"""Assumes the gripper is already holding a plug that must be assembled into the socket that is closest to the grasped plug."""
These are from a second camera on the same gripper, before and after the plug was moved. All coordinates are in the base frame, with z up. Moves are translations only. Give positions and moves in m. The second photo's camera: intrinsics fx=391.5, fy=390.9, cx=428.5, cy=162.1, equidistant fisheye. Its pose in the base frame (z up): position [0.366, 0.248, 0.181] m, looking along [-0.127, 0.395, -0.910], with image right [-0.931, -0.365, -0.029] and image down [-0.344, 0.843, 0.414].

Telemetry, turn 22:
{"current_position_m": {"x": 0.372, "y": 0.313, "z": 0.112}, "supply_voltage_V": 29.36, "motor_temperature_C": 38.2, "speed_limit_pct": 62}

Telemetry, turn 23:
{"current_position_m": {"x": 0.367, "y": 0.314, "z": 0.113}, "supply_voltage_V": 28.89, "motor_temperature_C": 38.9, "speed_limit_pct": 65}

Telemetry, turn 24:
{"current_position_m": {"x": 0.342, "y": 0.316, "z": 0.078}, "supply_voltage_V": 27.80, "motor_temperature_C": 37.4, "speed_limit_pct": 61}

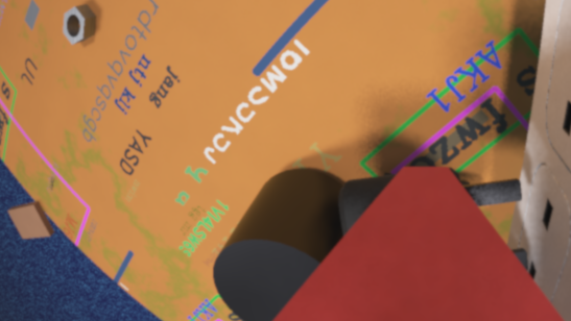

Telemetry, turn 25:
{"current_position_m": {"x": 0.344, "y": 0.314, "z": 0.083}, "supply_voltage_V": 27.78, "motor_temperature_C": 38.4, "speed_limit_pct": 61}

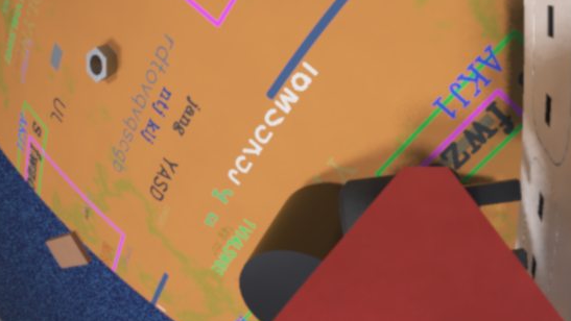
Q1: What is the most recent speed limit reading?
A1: 61%
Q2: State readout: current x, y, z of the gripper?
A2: {"x": 0.344, "y": 0.314, "z": 0.083}
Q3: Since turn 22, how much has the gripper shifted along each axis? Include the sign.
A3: {"x": -0.028, "y": 0.001, "z": -0.029}
